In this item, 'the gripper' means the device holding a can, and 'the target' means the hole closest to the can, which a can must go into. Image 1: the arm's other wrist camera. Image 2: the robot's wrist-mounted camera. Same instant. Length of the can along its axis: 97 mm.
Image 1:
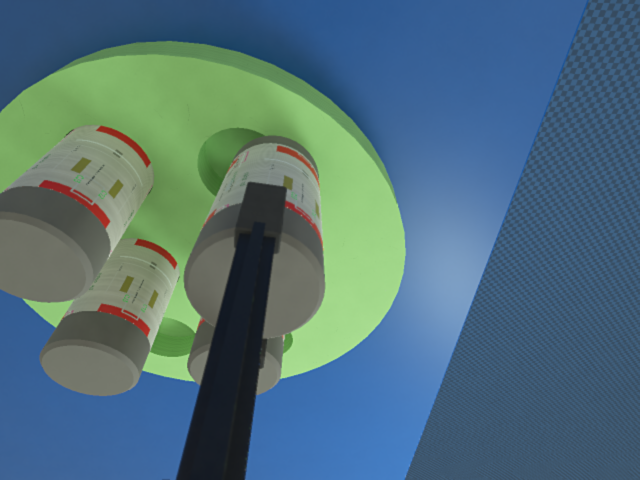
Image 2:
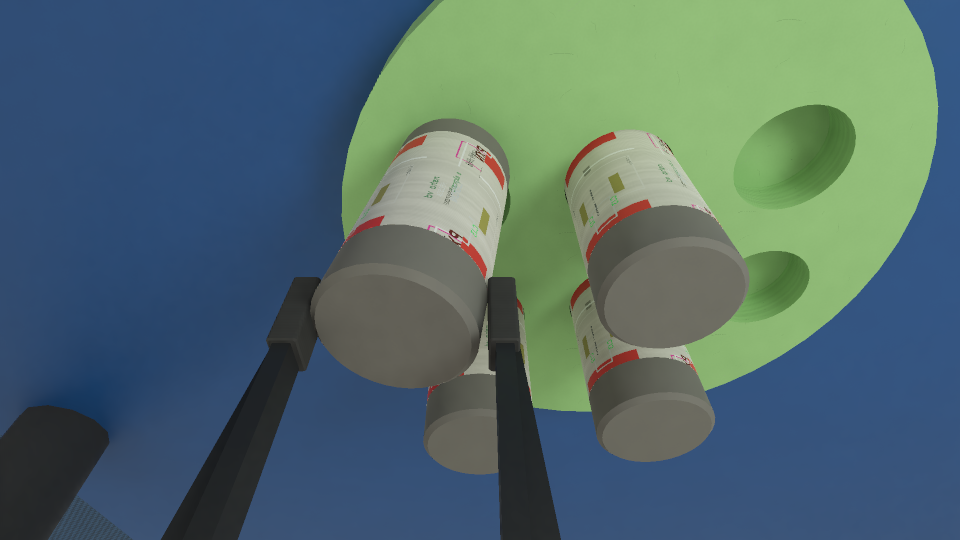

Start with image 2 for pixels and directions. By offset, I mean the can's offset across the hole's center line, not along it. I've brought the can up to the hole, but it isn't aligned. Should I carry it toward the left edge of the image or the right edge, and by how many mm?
The right edge, 2 mm

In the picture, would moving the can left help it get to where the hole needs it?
No

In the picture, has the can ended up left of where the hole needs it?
Yes

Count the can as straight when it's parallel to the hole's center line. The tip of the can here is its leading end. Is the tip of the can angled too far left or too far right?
Too far right

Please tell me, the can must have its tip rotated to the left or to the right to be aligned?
To the left.

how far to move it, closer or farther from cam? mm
farther, 18 mm
